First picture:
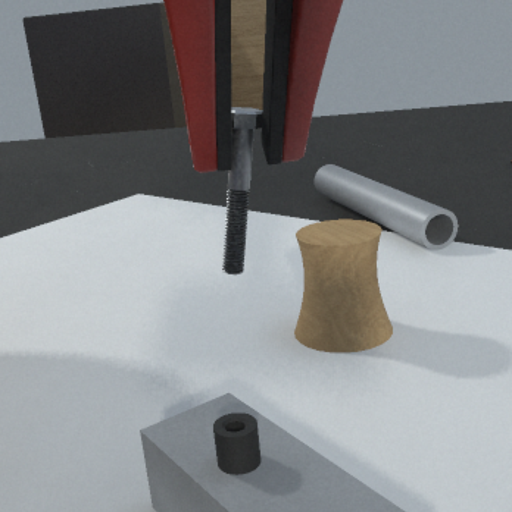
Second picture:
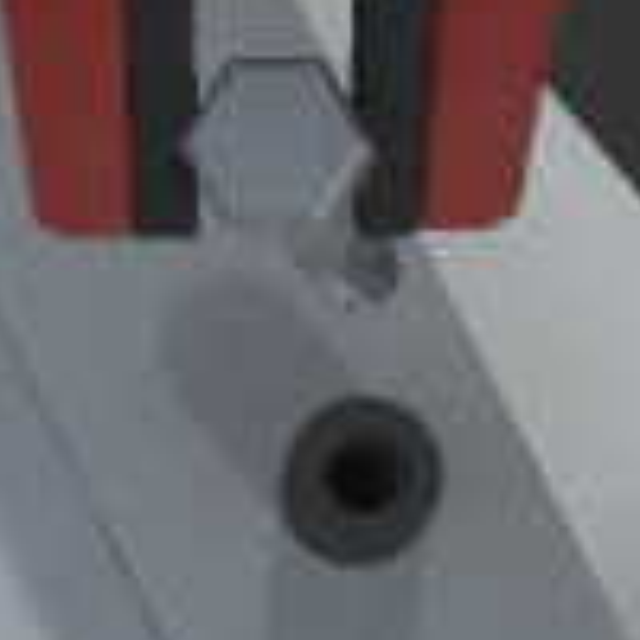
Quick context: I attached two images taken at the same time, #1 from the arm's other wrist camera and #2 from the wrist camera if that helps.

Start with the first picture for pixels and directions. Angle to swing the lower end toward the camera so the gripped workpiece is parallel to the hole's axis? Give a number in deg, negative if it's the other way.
-1
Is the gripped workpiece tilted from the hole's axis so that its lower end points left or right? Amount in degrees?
Left, 9 degrees
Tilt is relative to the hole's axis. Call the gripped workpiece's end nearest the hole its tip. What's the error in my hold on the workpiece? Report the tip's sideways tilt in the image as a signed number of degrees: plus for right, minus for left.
-9°
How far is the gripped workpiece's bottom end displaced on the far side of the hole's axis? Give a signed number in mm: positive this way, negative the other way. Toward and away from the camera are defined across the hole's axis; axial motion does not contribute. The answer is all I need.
-5
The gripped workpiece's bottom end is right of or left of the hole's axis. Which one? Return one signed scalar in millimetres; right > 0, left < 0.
3
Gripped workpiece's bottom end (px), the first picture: (232, 271)
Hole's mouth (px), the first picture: (235, 424)
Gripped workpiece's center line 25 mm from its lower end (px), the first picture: (242, 131)
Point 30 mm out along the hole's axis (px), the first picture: (219, 288)
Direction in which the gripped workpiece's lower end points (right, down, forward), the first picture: [-0.06, 0.94, 0.32]
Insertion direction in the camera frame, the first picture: [0.10, 0.93, 0.35]
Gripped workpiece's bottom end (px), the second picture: (357, 271)
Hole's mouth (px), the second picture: (364, 474)
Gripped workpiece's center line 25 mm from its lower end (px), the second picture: (286, 160)
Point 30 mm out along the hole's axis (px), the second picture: (402, 402)
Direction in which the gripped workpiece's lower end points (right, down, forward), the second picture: [0.16, 0.03, 0.99]
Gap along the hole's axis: 35 mm
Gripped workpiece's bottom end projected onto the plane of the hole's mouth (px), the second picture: (322, 381)
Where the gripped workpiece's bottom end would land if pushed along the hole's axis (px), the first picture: (250, 437)
